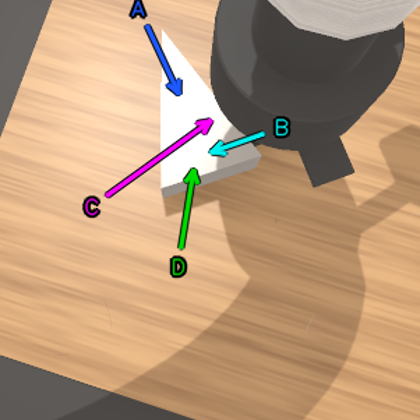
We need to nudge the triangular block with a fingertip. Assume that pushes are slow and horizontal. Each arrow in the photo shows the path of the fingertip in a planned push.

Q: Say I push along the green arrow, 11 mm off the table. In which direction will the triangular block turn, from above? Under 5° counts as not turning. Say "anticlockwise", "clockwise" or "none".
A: none
